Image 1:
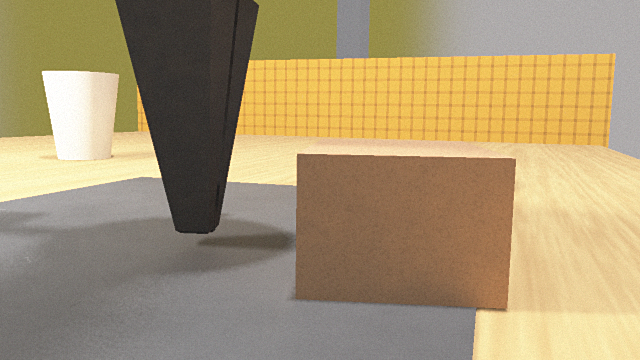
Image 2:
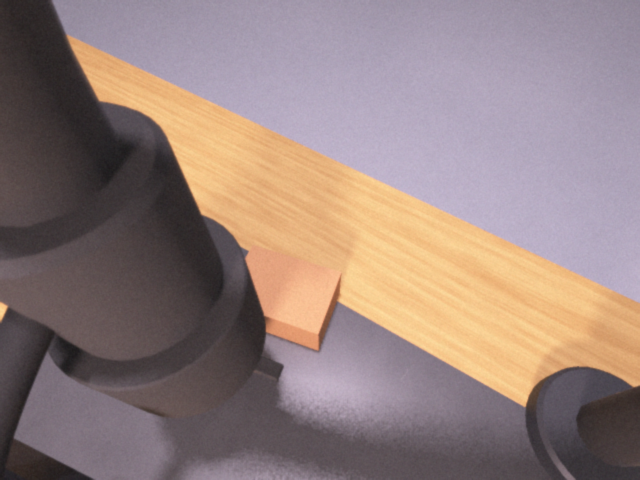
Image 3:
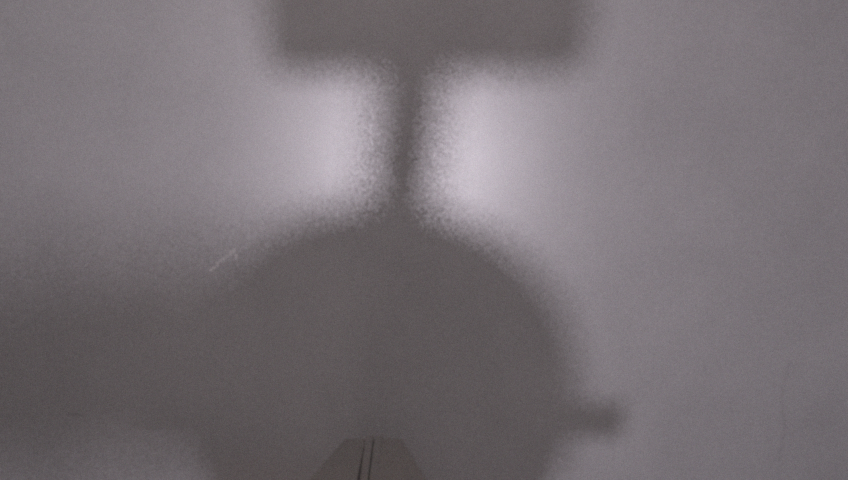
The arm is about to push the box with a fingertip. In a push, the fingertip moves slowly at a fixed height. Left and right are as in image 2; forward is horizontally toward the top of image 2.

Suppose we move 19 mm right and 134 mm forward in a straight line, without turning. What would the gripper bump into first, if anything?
The box
